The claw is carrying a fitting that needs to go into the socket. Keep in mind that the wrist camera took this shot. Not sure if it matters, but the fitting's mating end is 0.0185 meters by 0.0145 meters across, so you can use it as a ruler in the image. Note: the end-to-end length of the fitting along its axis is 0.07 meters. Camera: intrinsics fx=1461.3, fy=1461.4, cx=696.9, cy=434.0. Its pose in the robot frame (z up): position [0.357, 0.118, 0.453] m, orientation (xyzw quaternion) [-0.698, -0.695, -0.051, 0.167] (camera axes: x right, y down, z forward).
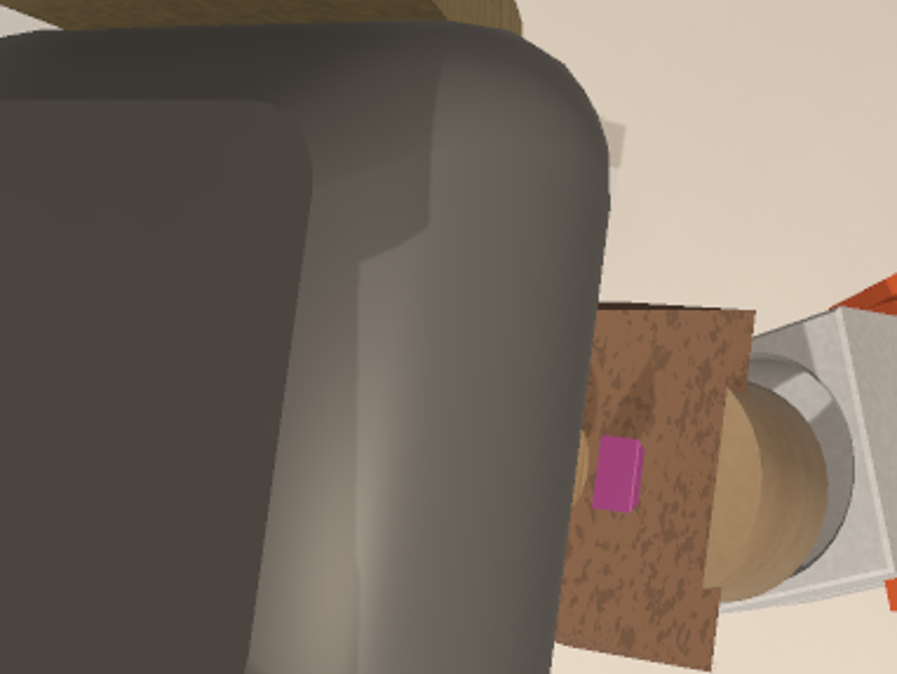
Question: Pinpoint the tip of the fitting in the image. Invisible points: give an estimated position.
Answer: [726, 490]

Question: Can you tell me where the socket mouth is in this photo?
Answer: [754, 468]

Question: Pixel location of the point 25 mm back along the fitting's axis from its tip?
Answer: [583, 470]

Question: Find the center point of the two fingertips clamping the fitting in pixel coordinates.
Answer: [387, 432]

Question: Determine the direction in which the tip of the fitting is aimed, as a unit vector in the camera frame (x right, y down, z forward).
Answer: [0.41, 0.09, 0.91]

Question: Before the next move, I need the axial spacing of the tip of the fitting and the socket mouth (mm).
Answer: 5

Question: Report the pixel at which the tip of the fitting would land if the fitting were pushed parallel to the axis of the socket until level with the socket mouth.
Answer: [760, 490]

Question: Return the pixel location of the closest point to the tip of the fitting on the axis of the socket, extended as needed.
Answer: [721, 467]

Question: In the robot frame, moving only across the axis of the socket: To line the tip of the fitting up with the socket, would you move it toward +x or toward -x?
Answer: -x

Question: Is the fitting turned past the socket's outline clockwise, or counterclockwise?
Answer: clockwise

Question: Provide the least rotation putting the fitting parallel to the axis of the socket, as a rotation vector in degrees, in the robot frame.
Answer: [13, 2, 1]

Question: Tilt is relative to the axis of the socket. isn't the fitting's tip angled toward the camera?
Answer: no

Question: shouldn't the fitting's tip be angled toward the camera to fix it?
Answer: yes

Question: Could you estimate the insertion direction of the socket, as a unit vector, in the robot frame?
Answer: [-0.09, 0.81, -0.58]

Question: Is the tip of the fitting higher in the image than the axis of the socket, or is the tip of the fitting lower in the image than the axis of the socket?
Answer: lower

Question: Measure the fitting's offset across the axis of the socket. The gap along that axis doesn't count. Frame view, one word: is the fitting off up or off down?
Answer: down

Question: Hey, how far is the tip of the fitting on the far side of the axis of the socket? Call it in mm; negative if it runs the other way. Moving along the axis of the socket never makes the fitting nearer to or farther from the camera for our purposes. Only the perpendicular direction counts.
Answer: -1

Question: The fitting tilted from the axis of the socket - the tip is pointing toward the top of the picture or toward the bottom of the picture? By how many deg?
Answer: 4° down

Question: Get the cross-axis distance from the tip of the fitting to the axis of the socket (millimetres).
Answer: 2
